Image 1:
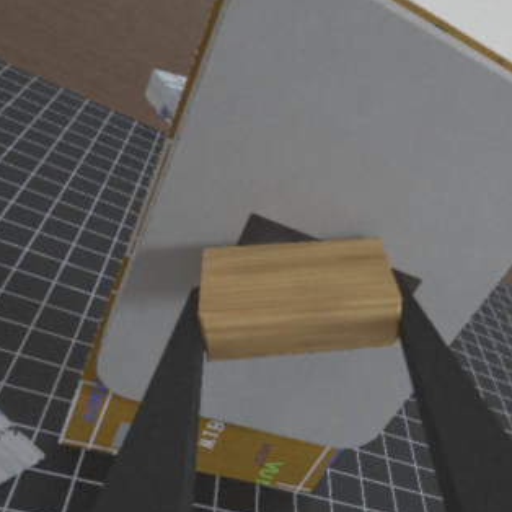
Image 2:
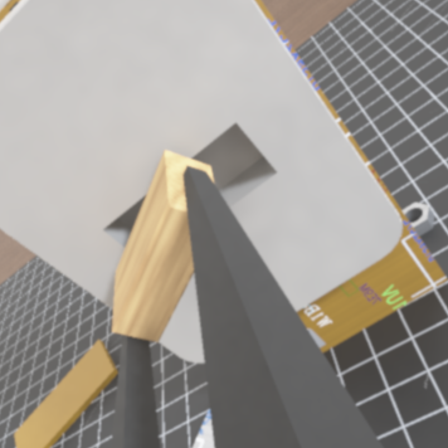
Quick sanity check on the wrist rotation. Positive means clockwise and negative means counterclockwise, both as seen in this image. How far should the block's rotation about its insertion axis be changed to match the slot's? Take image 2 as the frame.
27.6°

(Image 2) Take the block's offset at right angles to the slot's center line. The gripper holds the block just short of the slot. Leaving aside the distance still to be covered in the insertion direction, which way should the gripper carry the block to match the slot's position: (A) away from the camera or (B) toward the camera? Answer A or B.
B

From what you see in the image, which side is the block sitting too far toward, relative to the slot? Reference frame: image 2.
The left

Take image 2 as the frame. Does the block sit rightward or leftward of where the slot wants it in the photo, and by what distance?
Leftward, 9 mm

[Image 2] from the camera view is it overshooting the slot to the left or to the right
to the left
